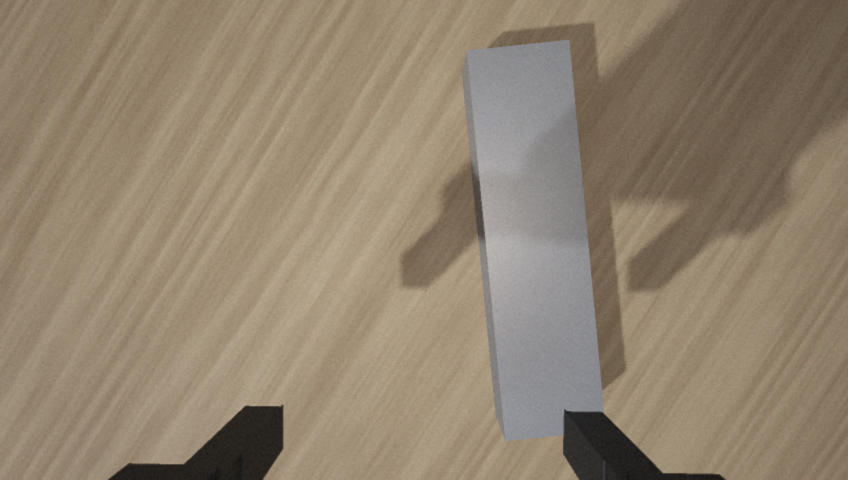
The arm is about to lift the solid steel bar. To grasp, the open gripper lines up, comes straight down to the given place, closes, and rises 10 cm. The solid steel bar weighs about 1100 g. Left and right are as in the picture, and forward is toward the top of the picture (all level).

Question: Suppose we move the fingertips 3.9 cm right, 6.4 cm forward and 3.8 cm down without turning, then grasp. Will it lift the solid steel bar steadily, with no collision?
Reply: Yes.

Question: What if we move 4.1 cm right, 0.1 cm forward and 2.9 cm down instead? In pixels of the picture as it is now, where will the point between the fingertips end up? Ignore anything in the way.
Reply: (523, 388)

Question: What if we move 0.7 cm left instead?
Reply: (402, 429)

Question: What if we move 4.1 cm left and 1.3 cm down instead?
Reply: (310, 409)

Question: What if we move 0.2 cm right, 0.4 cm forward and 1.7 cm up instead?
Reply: (428, 450)

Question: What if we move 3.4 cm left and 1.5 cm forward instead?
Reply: (319, 383)

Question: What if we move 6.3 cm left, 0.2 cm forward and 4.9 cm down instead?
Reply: (289, 366)
